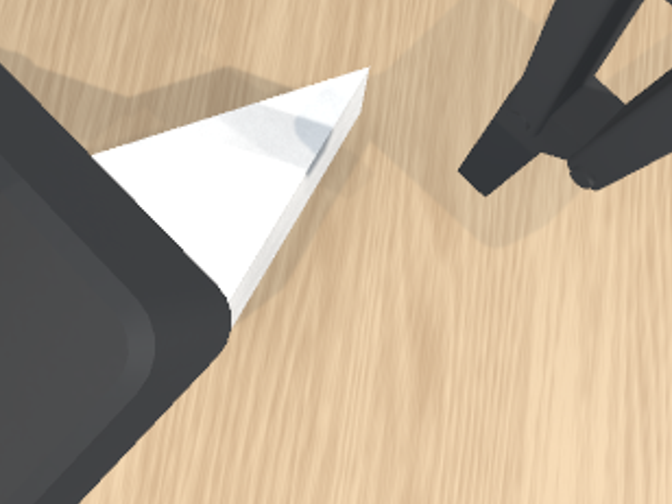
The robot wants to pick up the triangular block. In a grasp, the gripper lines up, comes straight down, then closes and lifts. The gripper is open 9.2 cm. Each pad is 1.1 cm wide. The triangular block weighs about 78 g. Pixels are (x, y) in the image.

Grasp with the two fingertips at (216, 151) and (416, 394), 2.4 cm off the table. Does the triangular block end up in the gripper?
No
